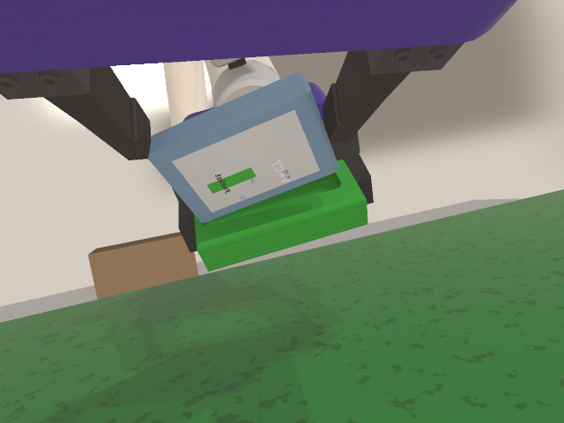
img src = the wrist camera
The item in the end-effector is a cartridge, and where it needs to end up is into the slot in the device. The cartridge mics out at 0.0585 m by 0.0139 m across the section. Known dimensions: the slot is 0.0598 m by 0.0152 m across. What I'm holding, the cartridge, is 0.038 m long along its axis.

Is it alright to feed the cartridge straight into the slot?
Not yet. Swing the cartridge's tail end 10.6° right, pivoting on its leading end. Twist it 4.7° counterclockwise, as seen from its tail end. Shift the cartridge 5 mm farther from the camera. Then slide it straight in.
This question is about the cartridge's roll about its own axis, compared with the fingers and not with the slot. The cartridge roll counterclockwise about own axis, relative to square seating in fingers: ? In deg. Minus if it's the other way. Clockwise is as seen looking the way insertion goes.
+0.9
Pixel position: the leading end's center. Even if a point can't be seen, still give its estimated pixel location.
[267, 188]
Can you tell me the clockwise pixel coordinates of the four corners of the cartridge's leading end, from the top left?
[205, 203], [330, 154], [336, 171], [205, 222]
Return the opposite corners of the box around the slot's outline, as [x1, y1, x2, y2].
[200, 165, 343, 228]
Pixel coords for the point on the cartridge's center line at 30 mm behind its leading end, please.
[234, 131]
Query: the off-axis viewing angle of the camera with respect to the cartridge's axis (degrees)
49.3°
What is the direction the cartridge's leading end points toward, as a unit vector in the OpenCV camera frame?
[0.36, 0.62, 0.70]
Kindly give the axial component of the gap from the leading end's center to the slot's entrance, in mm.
8 mm
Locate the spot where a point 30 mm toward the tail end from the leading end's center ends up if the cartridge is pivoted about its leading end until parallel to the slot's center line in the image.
[248, 124]
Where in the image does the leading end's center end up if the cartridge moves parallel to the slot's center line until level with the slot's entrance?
[271, 202]
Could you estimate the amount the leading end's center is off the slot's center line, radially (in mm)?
5 mm
